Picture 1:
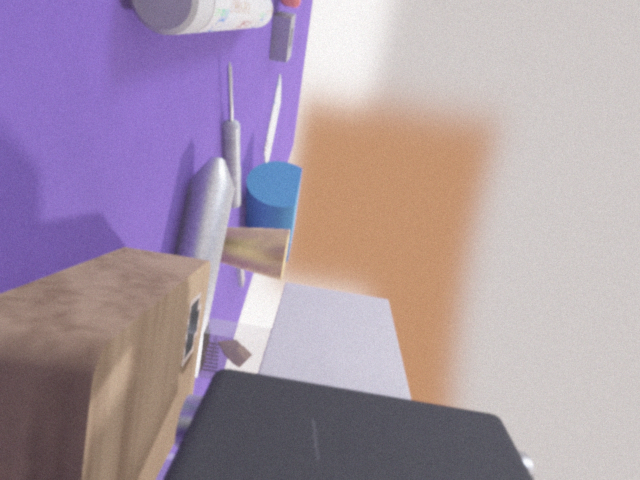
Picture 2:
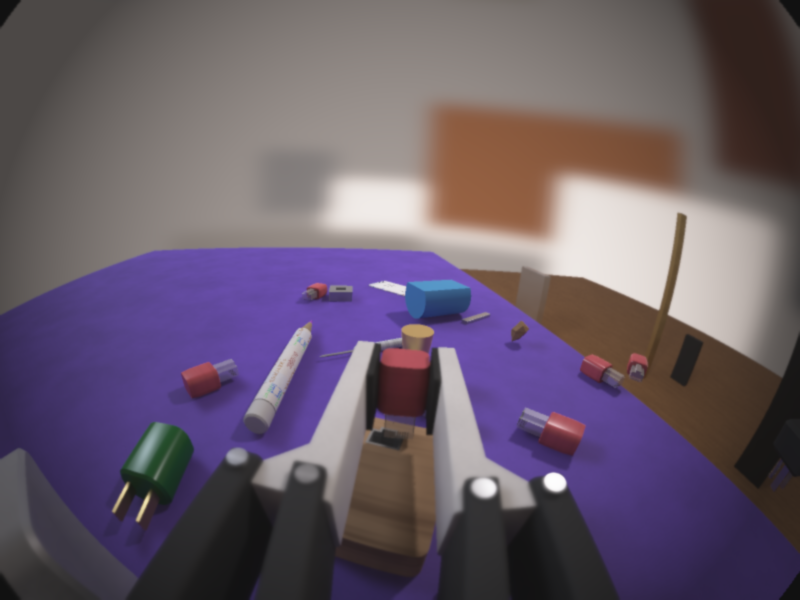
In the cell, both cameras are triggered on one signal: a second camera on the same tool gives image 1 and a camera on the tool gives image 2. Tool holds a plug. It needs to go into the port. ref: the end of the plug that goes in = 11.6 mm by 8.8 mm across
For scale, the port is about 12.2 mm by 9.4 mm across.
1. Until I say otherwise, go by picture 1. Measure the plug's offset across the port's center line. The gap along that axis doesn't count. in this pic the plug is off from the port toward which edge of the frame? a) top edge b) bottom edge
b
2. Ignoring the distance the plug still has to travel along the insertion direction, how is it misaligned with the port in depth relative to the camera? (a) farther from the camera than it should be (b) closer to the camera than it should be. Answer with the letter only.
a
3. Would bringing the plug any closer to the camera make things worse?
No
